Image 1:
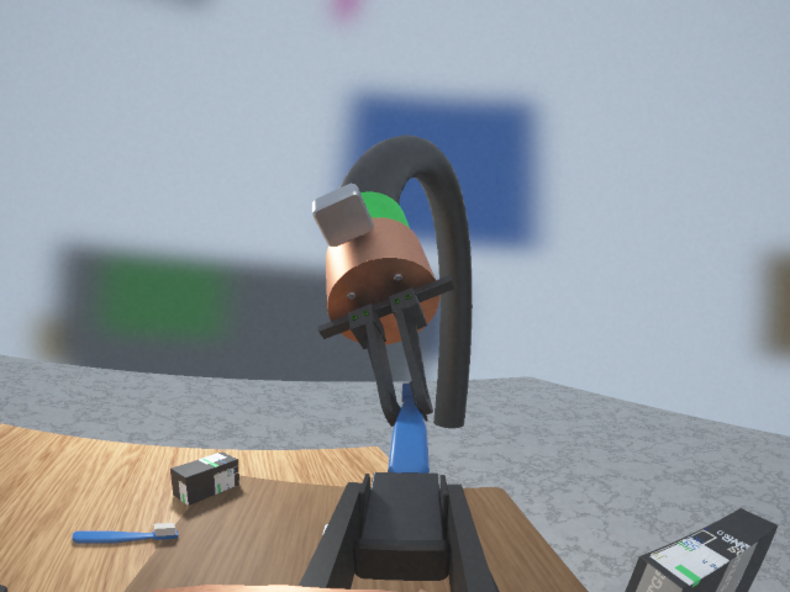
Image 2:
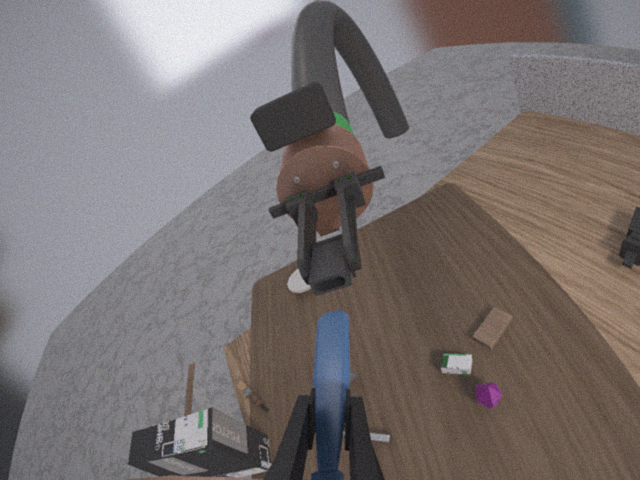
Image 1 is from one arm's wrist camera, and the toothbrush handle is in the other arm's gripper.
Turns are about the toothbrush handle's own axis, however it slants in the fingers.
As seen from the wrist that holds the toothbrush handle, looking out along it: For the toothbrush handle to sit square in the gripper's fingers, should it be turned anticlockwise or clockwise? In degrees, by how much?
clockwise, 20 degrees

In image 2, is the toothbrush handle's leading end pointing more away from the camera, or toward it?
away

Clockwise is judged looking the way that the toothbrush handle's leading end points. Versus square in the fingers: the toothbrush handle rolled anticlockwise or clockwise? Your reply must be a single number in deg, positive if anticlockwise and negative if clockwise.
+20

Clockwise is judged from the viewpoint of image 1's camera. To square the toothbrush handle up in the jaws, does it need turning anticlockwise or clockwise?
anticlockwise
